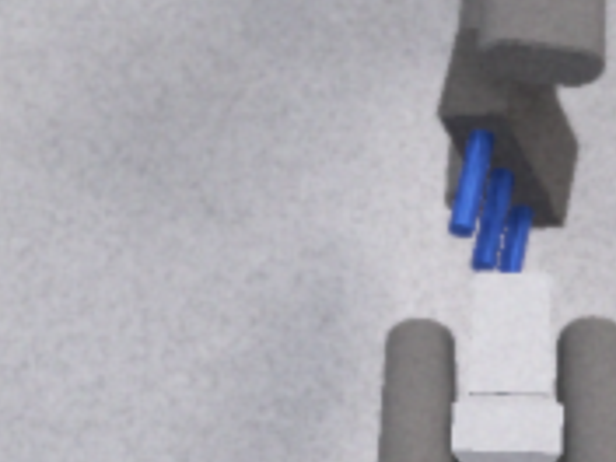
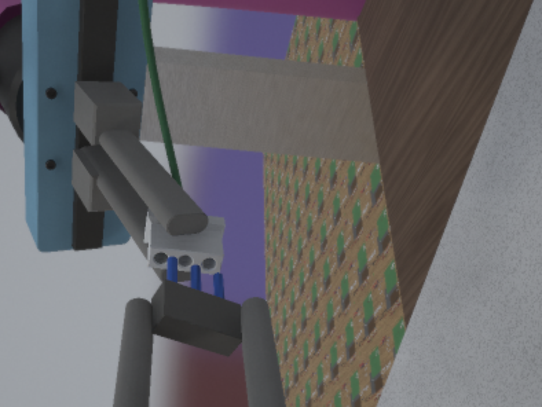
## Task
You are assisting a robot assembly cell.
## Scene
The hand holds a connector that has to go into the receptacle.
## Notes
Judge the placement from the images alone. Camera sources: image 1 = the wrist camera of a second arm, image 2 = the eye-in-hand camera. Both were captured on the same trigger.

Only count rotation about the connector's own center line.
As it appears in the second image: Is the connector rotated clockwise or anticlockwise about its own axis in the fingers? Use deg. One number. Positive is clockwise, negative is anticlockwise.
27
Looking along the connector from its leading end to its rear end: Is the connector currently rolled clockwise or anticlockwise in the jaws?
Anticlockwise
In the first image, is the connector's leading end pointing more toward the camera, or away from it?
Toward
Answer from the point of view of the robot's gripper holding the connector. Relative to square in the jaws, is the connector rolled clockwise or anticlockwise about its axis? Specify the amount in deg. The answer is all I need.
27° clockwise
